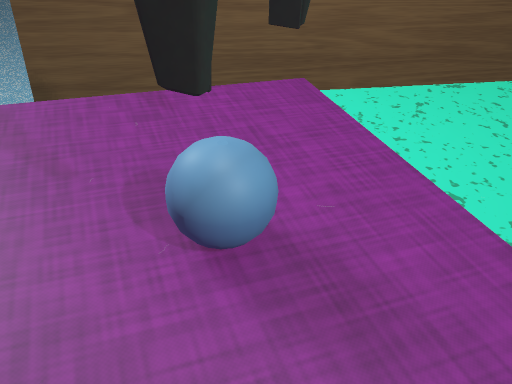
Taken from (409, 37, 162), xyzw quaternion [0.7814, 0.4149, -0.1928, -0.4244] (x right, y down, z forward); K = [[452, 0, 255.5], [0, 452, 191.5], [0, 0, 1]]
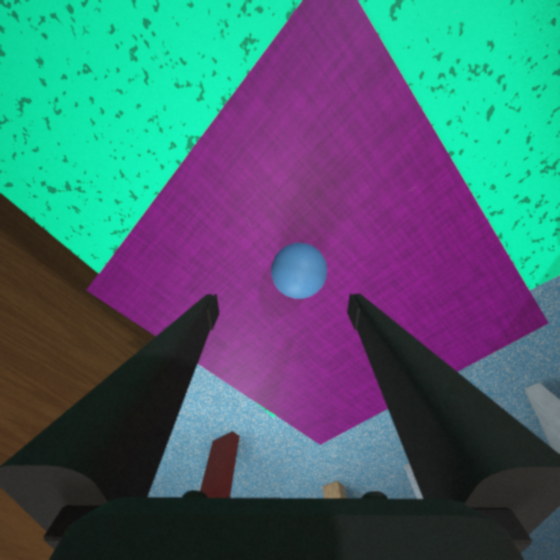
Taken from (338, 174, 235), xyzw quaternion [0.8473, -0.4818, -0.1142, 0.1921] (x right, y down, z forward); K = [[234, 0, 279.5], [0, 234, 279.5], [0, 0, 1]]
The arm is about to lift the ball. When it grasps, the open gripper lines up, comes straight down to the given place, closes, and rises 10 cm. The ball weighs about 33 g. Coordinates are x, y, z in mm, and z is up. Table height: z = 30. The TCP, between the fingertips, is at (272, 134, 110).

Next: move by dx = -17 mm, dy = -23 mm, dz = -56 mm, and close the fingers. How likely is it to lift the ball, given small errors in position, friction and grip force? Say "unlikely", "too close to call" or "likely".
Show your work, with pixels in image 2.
Open fingertips: (250, 296) and (341, 295)
Their height above the table: 24 mm
Way in: clear.
The fingers overlap it by 16 mm from their tips.
They only catch its edge, so the first finger pushes it aside.
Answer: unlikely
